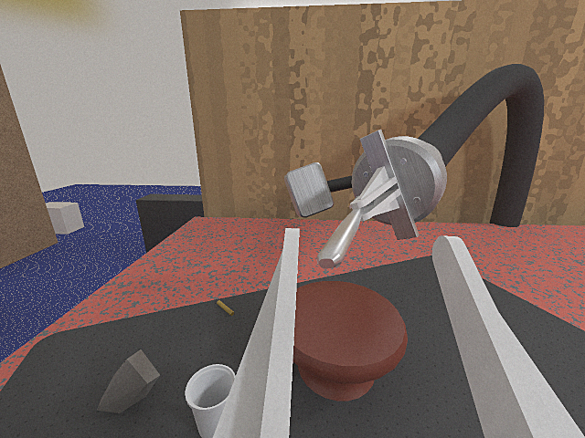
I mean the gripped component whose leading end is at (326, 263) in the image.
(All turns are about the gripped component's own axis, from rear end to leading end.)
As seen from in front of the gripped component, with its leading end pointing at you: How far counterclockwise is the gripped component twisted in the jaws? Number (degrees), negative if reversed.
-10

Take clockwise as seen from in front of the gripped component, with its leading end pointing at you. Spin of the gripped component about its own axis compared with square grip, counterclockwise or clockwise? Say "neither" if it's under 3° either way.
Clockwise
